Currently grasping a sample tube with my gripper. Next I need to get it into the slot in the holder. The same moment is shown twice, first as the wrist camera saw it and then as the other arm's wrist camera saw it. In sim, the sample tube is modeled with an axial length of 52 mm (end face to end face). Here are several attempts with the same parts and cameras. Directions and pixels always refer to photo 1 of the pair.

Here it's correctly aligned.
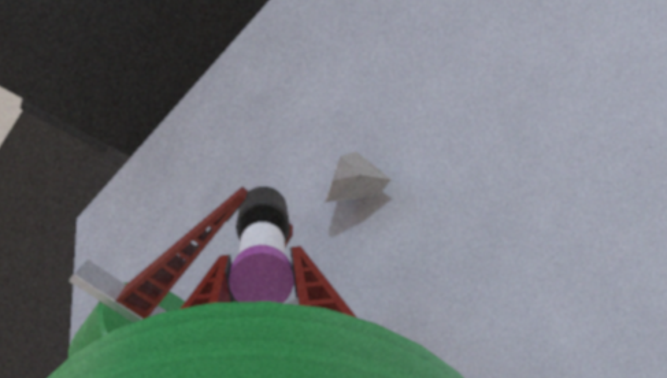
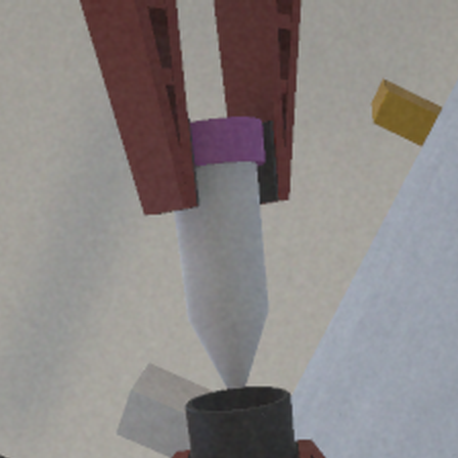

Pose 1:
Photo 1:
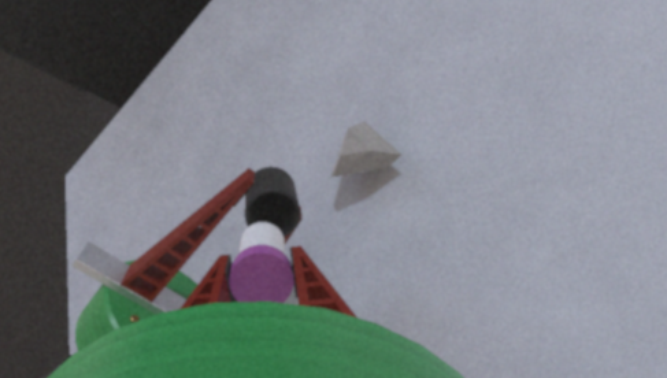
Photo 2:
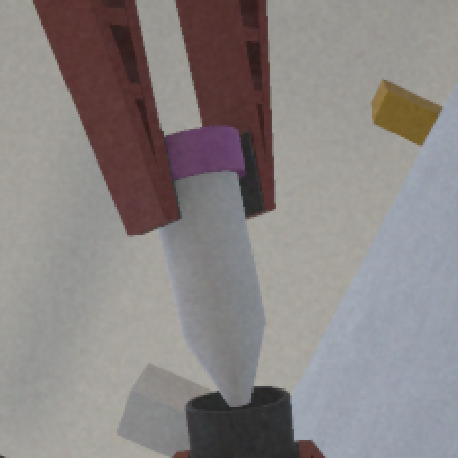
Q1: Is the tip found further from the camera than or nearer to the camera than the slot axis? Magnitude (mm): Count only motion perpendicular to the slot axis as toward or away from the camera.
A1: 6.5 mm further
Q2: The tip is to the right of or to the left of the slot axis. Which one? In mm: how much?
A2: 4.7 mm left
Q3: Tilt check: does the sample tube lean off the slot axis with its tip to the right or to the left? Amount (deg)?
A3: 1.1° right
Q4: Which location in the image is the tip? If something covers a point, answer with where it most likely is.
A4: (262, 230)
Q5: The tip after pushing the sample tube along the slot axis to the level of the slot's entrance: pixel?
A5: (262, 229)

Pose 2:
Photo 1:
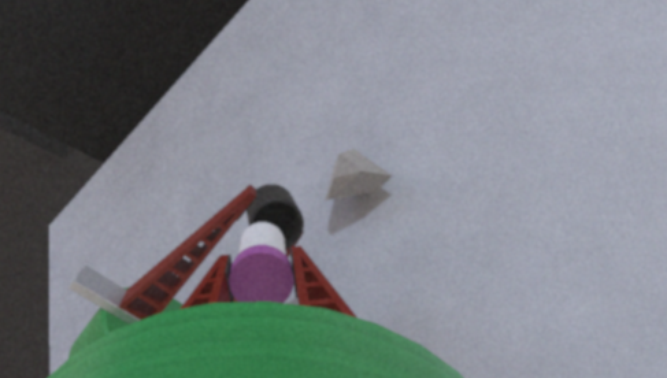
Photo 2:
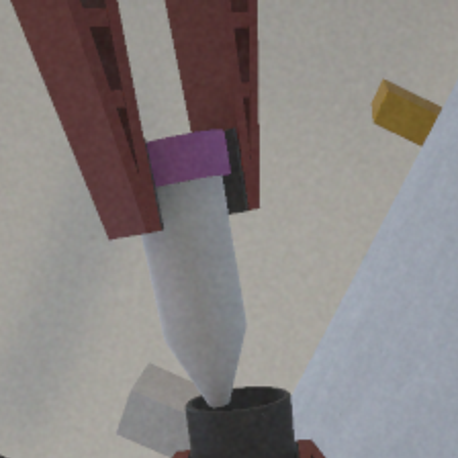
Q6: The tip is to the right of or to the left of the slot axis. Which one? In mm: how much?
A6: 6.4 mm left
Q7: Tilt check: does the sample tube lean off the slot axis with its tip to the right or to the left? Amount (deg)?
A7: 5.1° right
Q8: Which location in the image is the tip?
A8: (262, 230)
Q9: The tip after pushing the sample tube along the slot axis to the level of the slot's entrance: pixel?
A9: (262, 229)

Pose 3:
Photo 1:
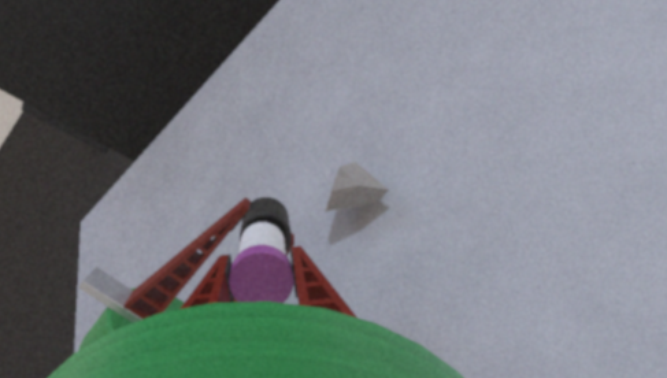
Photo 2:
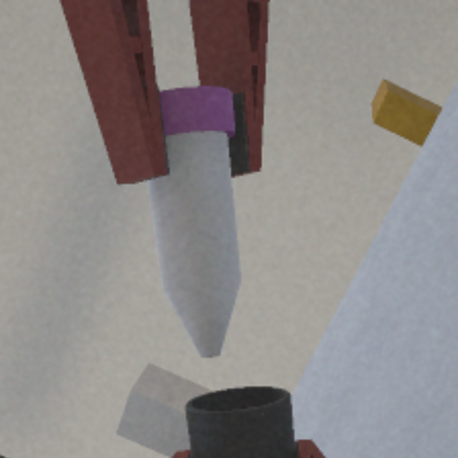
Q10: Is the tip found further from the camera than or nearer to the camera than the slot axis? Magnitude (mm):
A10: 7.3 mm nearer
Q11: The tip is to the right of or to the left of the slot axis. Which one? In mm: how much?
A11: 1.3 mm left
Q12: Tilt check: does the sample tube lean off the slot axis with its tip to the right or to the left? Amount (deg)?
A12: 0.0°
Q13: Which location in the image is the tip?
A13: (262, 230)
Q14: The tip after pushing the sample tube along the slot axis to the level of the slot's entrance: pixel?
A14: (262, 223)

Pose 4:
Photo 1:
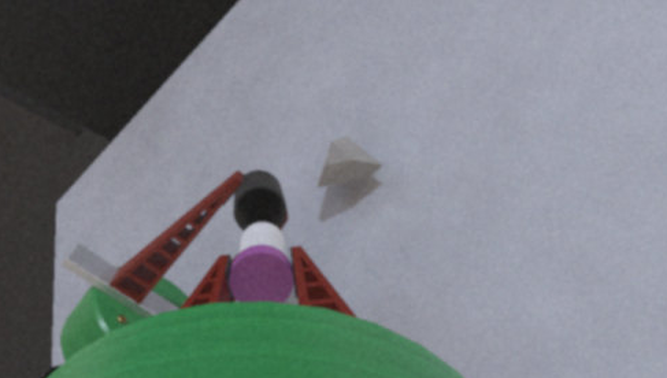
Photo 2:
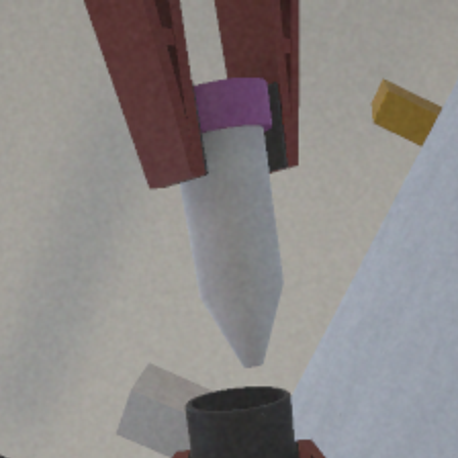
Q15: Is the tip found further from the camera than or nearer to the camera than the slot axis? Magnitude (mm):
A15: 6.0 mm further
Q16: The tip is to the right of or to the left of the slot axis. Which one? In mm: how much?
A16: 0.3 mm right
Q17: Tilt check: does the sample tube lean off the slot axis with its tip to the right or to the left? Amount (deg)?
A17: 2.6° right
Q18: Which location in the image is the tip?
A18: (262, 230)
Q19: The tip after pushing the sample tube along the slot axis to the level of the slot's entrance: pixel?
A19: (262, 223)

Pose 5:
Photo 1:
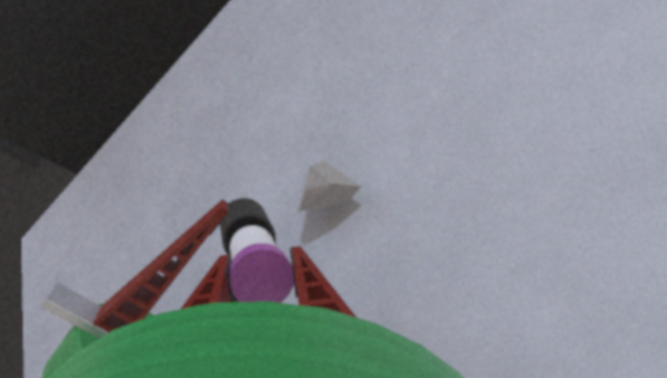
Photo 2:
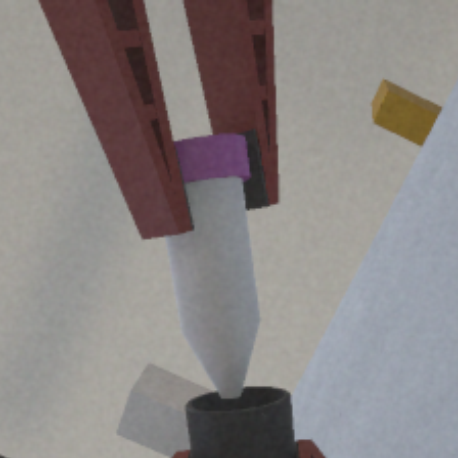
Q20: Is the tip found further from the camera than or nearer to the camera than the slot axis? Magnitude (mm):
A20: 1.9 mm nearer
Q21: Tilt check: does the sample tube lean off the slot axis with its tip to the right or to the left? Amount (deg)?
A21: 0.1° right
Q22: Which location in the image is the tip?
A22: (248, 236)
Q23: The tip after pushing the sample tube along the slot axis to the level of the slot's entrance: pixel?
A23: (248, 236)
